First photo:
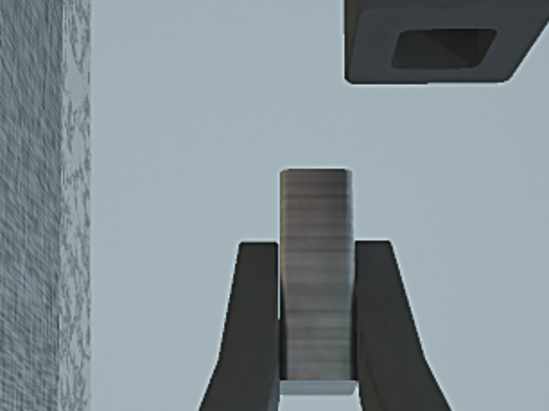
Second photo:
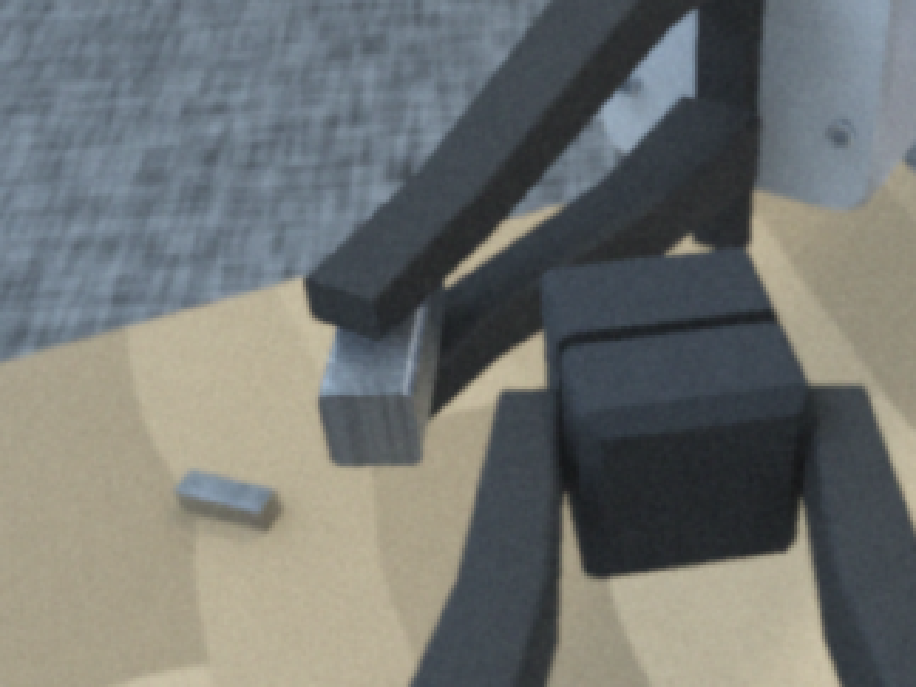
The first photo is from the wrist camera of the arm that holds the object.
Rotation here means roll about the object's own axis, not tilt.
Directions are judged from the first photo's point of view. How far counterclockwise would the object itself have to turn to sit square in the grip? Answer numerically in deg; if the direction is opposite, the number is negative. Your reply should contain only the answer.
0

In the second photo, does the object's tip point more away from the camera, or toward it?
Toward

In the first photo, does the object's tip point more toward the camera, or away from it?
Away
